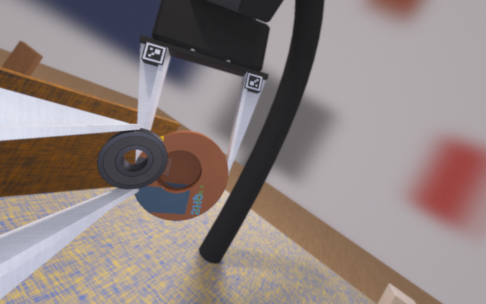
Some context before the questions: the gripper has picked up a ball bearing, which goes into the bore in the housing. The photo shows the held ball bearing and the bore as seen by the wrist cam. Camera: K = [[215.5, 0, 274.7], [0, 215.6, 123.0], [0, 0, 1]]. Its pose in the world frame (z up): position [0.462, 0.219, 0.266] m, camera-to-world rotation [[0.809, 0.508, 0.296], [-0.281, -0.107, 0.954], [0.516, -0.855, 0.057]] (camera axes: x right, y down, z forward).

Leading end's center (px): (136, 154)
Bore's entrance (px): (179, 171)
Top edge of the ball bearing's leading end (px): (136, 127)
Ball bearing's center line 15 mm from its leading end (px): (135, 159)
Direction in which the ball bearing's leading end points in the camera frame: [-0.51, -0.11, 0.85]
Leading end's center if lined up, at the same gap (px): (175, 181)
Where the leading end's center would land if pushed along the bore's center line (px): (146, 148)

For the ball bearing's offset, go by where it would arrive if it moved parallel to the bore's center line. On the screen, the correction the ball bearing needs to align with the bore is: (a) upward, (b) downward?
(b) downward

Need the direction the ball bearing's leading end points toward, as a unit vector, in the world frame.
[-0.22, 0.97, -0.12]

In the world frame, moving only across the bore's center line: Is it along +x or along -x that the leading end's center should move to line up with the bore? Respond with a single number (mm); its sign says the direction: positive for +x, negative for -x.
30

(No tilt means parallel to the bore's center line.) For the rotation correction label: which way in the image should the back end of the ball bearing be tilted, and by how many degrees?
Left, 11°

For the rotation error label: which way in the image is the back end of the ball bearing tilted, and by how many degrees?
Right, 11°

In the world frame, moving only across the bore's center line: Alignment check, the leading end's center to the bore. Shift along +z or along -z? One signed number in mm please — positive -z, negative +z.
5

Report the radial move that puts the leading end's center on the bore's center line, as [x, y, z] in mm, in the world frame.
[30.4, -0.6, -4.9]
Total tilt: 12°
